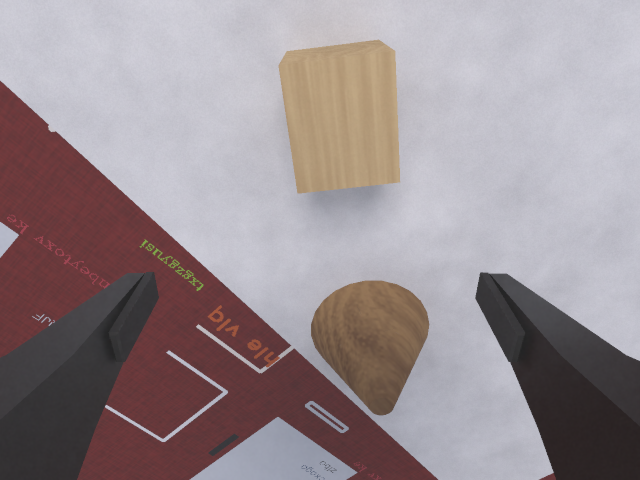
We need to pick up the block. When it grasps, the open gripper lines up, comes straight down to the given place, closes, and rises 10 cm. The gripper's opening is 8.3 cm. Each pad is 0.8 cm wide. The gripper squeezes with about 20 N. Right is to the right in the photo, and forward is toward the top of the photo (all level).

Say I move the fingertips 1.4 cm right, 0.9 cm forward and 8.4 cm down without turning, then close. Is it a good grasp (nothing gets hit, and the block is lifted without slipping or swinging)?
No
